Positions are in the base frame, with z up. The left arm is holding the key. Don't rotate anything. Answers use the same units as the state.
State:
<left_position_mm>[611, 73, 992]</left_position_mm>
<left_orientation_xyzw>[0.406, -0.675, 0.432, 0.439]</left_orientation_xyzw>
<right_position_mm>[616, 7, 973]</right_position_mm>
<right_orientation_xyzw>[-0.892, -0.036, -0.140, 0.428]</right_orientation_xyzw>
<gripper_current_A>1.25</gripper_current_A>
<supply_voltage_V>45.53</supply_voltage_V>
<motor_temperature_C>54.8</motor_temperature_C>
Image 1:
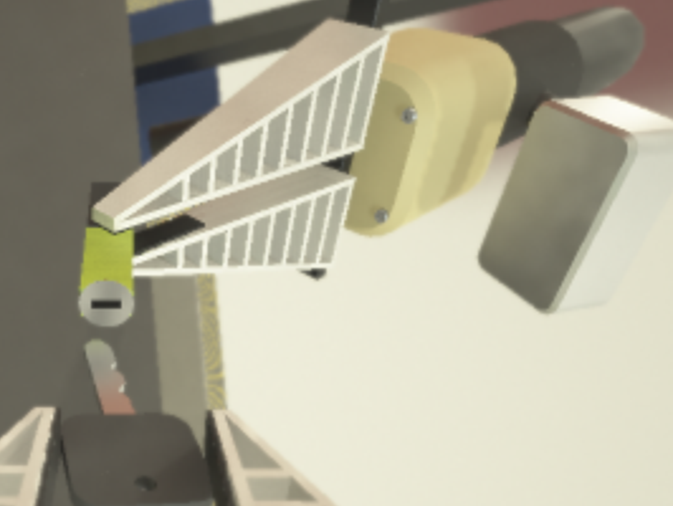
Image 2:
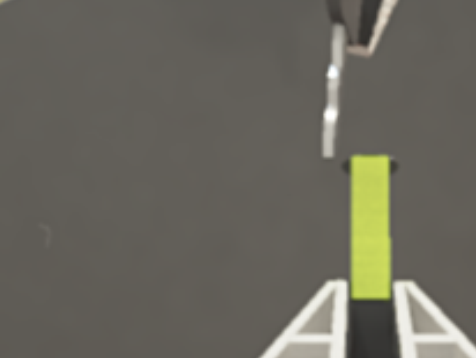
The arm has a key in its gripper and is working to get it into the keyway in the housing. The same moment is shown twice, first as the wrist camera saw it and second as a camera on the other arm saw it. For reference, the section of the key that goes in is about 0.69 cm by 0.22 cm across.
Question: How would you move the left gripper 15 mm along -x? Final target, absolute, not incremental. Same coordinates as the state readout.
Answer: [596, 73, 992]
